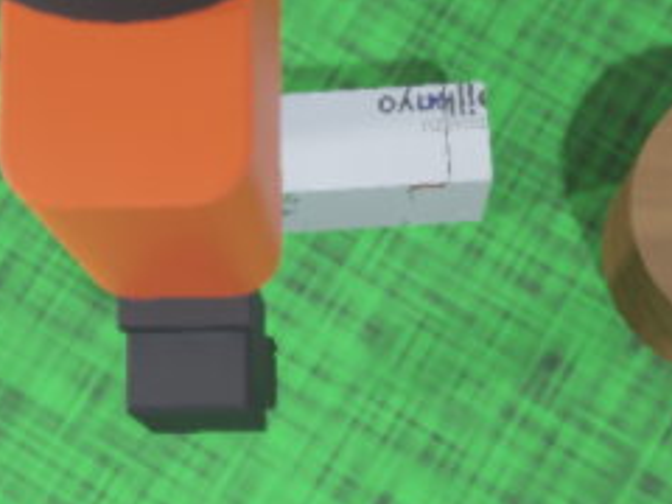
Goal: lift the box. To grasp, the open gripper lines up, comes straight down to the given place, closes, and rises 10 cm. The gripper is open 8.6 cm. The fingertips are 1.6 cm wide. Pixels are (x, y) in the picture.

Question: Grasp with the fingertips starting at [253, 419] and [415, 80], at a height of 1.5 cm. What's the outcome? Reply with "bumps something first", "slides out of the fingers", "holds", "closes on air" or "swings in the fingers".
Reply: holds
